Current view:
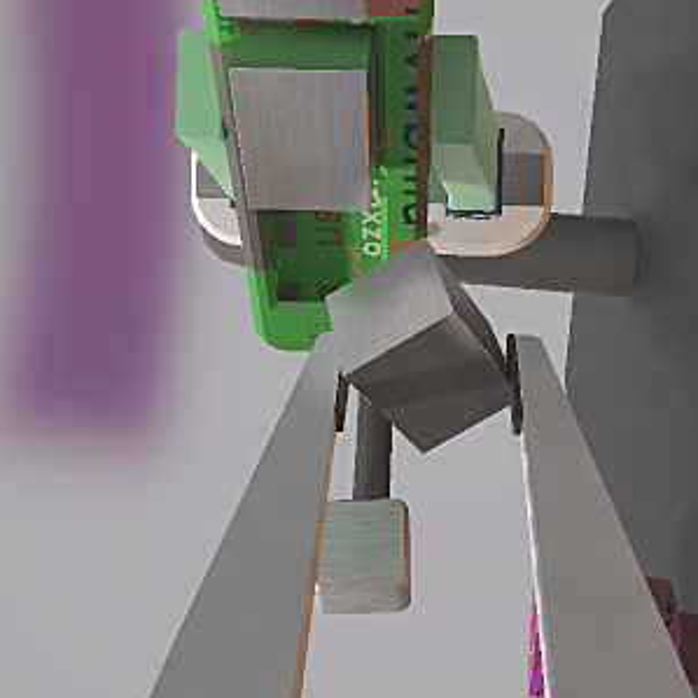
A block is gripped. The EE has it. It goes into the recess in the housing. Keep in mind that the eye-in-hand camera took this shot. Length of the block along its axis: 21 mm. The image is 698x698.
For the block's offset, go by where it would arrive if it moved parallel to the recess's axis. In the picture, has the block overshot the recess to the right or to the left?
It has overshot to the right.
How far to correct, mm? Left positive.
17.8 mm
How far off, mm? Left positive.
-17.8 mm
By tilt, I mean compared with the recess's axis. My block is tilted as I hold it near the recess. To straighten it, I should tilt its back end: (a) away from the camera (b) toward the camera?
a
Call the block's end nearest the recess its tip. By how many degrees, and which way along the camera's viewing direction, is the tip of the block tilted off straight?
5° away from the camera
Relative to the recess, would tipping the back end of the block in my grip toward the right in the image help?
No
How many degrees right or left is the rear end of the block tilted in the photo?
14° right.
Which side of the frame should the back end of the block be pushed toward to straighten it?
Left
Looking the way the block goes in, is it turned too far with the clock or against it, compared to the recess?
Against it
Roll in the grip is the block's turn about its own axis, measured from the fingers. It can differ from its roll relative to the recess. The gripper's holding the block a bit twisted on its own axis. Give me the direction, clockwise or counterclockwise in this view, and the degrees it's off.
Counterclockwise, 30°
